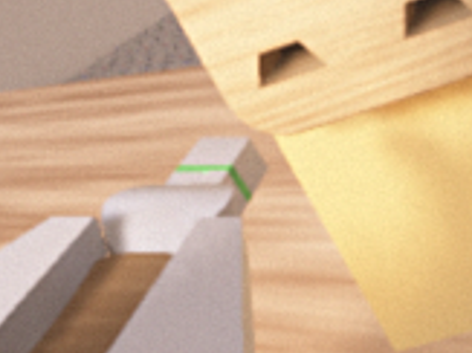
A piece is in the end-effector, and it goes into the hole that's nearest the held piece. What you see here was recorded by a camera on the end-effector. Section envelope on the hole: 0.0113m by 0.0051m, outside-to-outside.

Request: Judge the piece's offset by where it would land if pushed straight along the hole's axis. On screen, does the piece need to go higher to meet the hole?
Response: Yes

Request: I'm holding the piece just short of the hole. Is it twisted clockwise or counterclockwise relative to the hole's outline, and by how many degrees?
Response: Clockwise, 20 degrees.

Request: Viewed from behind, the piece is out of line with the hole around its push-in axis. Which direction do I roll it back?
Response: Counterclockwise

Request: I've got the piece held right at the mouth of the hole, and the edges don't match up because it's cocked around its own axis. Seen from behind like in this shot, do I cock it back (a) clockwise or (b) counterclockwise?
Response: b

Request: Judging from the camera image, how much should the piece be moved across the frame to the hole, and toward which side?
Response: 1.0 mm toward the right

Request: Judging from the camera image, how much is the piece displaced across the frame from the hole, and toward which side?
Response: 1.0 mm toward the left

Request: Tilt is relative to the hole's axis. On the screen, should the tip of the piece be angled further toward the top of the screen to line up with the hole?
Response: Yes

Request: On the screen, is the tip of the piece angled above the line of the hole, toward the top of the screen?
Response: No

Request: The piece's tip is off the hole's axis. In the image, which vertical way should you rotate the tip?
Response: Up

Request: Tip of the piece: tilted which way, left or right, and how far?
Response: 2° to the left

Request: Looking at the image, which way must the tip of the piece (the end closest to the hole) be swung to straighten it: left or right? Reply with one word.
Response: right
